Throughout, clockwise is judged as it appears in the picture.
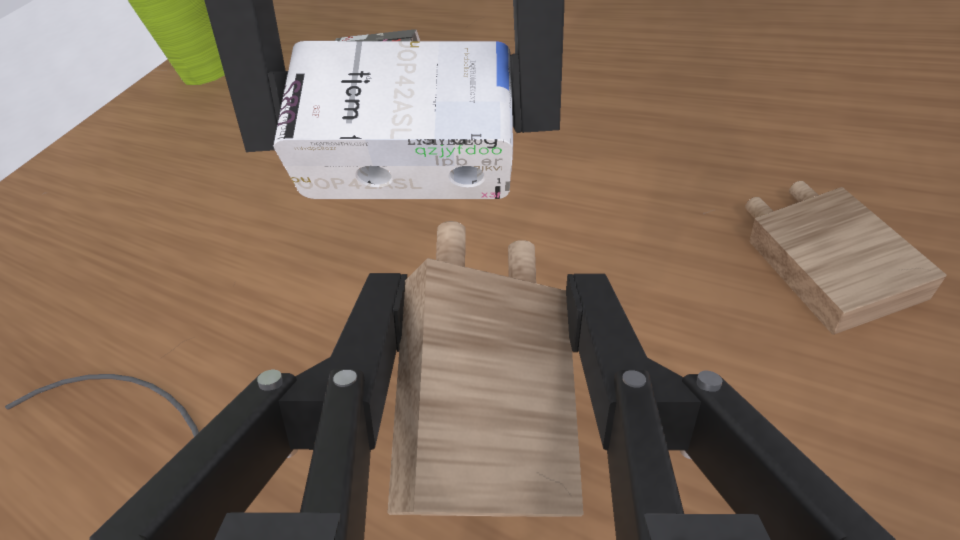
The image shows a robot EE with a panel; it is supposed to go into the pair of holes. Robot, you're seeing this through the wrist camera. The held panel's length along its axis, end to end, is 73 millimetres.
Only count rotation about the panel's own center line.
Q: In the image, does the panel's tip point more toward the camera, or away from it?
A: Away

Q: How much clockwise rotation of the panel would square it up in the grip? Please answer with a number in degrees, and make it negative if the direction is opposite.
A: -28
